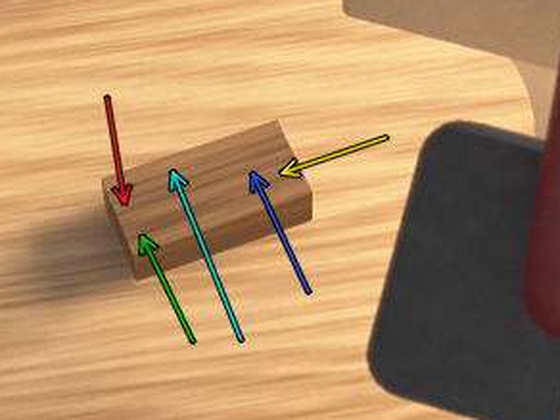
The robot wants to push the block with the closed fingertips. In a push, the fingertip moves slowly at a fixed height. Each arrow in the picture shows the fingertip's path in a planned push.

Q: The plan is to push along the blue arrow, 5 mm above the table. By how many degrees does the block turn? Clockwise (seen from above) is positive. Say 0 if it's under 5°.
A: -44
